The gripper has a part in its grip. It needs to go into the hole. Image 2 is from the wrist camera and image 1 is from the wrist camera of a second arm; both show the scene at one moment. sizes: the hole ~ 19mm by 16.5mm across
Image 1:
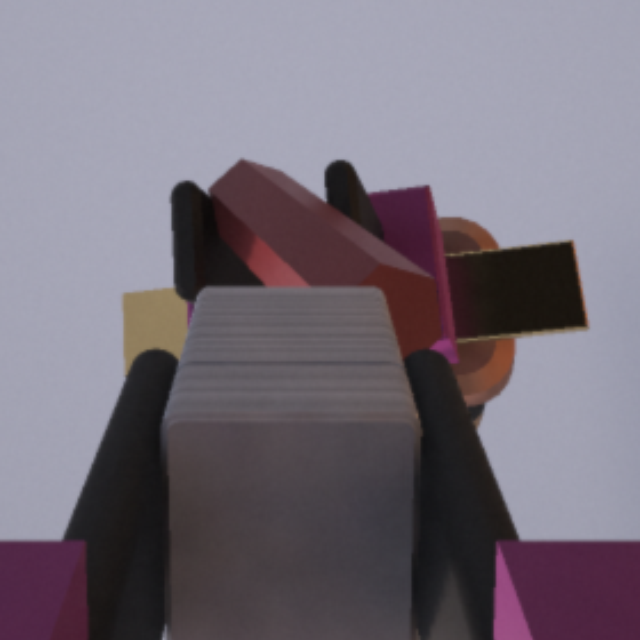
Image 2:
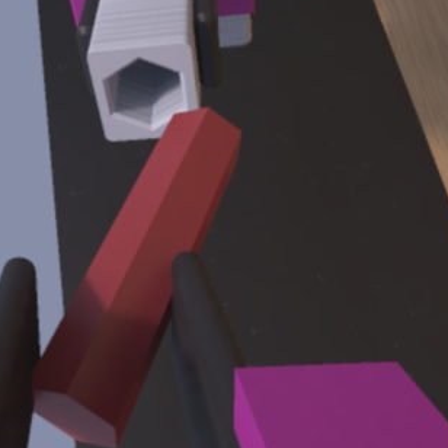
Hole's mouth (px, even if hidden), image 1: (291, 386)
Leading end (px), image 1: (389, 322)
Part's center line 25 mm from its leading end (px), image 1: (321, 264)
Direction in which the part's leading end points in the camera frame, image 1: [0.33, 0.18, -0.93]
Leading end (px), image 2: (205, 136)
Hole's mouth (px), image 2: (145, 95)
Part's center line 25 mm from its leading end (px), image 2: (164, 223)
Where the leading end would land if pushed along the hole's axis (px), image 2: (204, 104)
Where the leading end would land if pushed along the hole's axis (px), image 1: (398, 355)

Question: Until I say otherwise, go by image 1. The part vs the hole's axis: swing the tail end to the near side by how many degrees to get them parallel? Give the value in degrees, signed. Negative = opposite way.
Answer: -5

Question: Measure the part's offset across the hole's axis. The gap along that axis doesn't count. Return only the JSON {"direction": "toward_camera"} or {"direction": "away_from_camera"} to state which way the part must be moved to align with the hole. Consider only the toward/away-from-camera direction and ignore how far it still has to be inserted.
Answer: {"direction": "away_from_camera"}

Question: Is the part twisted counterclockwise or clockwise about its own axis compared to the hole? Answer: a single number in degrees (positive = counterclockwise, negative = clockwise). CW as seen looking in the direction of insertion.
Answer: -9

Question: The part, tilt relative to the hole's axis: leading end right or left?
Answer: Right
